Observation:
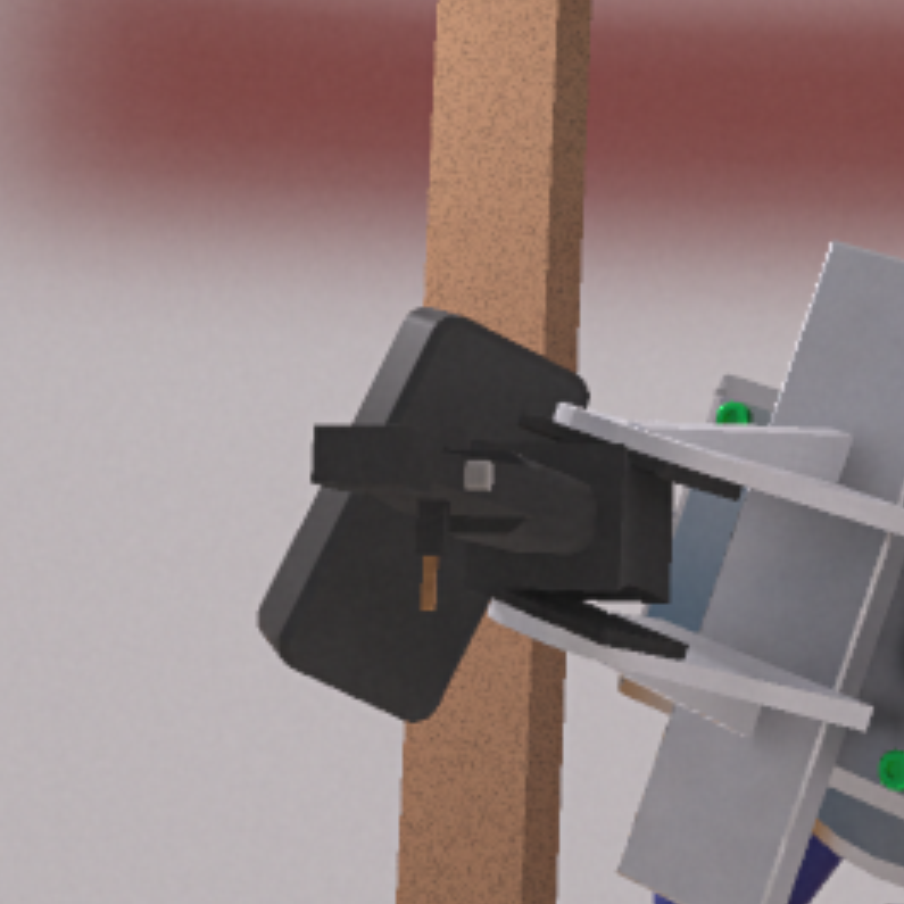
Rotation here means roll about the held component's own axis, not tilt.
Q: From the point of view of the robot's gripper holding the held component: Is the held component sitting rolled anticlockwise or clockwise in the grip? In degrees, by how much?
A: clockwise, 18 degrees

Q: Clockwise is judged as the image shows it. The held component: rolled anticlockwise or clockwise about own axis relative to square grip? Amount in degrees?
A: anticlockwise, 18 degrees

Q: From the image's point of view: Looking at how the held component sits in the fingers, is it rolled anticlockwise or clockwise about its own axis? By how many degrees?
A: anticlockwise, 18 degrees

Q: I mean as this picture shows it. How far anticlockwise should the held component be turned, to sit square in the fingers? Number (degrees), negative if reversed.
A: -18
